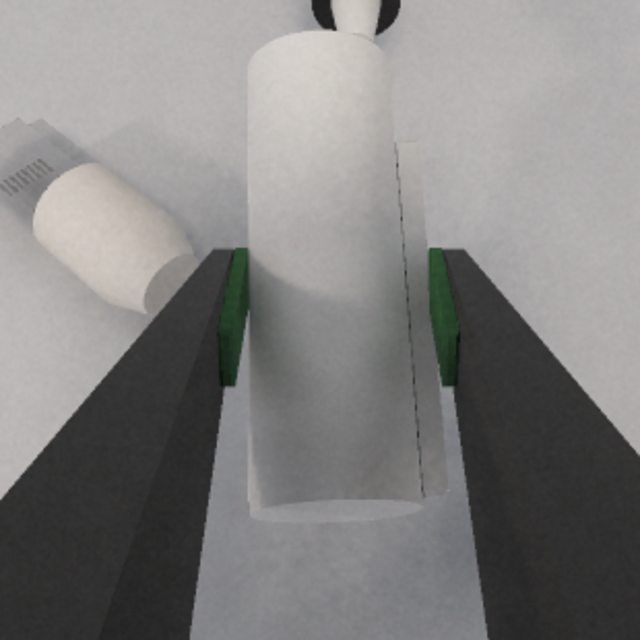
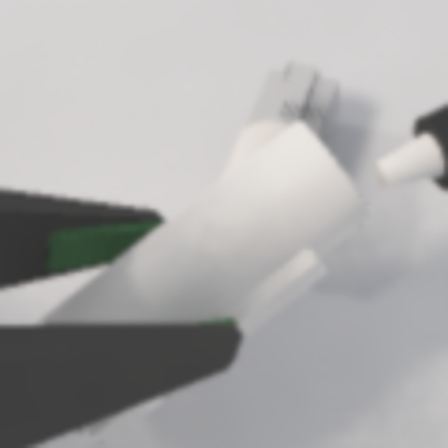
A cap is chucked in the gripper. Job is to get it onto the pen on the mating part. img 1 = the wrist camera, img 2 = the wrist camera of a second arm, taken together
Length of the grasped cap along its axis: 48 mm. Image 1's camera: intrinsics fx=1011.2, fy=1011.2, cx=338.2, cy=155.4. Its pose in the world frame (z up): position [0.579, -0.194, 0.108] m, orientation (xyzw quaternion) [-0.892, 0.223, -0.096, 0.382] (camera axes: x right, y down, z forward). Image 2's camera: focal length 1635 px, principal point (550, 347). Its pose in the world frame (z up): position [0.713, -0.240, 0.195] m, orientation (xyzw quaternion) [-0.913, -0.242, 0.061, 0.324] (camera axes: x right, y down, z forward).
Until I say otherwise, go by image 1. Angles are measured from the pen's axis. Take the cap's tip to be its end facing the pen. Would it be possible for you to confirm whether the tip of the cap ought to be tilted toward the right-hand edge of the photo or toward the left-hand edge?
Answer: It ought to be tilted toward the right-hand edge.

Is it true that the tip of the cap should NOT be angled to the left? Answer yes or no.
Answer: yes

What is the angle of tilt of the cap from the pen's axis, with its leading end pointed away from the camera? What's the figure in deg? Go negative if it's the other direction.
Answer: -20
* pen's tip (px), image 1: (356, 45)
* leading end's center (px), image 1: (318, 67)
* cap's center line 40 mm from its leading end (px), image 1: (332, 425)
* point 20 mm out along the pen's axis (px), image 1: (359, 164)
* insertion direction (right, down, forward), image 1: [0.00, -0.69, 0.72]
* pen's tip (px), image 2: (380, 176)
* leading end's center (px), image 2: (336, 168)
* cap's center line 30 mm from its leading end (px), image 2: (158, 305)
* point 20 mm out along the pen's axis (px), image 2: (245, 233)
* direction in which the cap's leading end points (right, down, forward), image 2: [0.78, -0.62, 0.10]
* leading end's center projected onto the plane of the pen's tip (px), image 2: (364, 156)
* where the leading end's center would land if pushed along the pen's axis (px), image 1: (319, 45)

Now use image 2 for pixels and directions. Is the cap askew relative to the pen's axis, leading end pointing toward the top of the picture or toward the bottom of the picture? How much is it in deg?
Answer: up, 15°

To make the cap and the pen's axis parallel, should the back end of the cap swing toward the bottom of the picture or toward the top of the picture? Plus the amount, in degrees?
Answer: up, 15°
